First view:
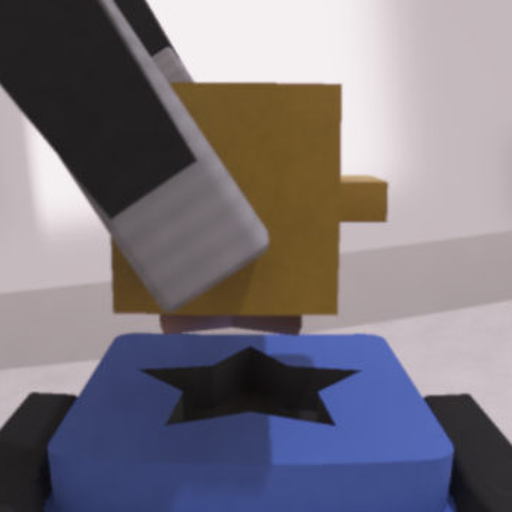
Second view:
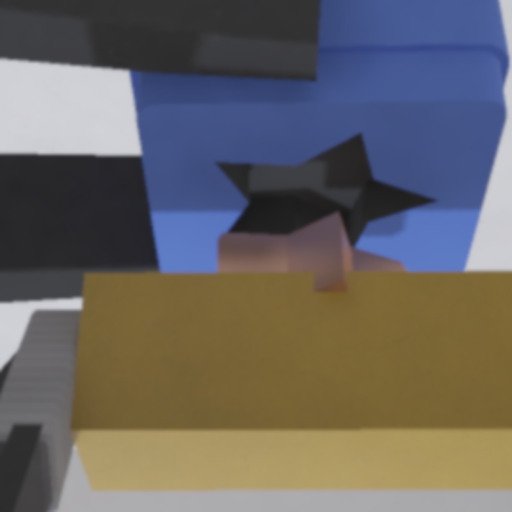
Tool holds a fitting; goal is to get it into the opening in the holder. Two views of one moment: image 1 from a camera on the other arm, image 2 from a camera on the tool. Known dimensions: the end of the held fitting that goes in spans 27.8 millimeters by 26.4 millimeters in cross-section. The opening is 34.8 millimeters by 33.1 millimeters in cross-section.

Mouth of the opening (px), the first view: (250,384)
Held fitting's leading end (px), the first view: (233,311)
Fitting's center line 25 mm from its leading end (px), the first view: (233,128)
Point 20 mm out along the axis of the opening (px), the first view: (251,249)
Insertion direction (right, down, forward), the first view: [-0.01, 0.99, 0.14]
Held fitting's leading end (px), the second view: (302,262)
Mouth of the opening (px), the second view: (316,202)
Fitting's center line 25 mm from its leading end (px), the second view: (308,431)
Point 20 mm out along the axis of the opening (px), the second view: (321,322)
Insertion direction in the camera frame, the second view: [0.01, -0.81, 0.58]
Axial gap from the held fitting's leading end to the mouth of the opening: 12 mm
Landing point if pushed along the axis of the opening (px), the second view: (300,193)
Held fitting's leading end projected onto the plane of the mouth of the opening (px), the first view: (233,390)
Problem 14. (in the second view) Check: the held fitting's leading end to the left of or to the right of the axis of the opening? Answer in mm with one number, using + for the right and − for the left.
-2
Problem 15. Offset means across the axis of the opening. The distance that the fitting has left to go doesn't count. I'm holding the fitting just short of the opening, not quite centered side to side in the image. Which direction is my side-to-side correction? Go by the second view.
Rightward.
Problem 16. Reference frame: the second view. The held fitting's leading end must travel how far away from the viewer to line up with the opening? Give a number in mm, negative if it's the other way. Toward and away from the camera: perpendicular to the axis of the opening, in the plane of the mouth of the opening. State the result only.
2
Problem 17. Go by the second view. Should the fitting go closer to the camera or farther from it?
Farther
